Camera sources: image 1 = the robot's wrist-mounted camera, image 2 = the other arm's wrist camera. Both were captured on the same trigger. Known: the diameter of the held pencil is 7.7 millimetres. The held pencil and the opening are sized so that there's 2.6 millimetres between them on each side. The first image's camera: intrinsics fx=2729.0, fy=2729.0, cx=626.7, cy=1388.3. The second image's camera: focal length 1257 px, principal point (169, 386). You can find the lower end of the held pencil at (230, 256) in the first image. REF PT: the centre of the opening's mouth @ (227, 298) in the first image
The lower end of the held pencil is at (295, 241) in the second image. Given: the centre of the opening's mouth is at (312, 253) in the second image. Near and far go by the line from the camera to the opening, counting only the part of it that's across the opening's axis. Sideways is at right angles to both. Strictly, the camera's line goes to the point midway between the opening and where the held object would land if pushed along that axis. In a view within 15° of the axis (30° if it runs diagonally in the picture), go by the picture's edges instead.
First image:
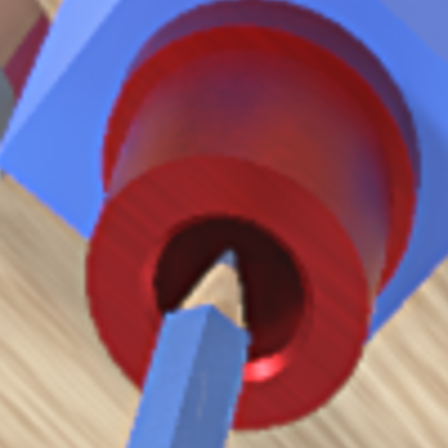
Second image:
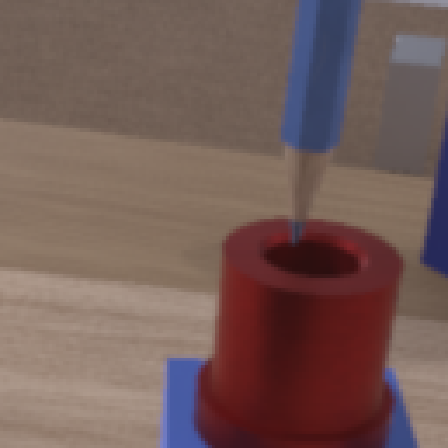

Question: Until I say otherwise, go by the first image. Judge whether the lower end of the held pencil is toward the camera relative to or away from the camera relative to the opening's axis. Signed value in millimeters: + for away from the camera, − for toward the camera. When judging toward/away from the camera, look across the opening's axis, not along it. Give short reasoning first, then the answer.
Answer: The first image: leading end at (230, 256), opening at (227, 298)
The second image: leading end at (295, 241), opening at (312, 253)
Let g be the gap along the axis, d the offset away from the first image's camera, and s the offset to the right in the first image
s ≈ -0.8 mm
In the first image it looks -3.2 mm out along the axis: 0.47 g + 0.88 d = -3.2
In the second image it looks 1.3 mm out along the axis: 0.91 g - 0.35 d + 0.22 s = 1.3
Solving: g = 0.2 mm, d = -3.7 mm
=> -3.7
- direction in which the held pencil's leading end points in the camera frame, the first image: [0.05, -0.77, 0.64]
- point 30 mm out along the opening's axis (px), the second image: (342, 29)
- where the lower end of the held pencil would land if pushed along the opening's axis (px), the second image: (294, 243)
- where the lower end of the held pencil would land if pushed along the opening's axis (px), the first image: (230, 255)
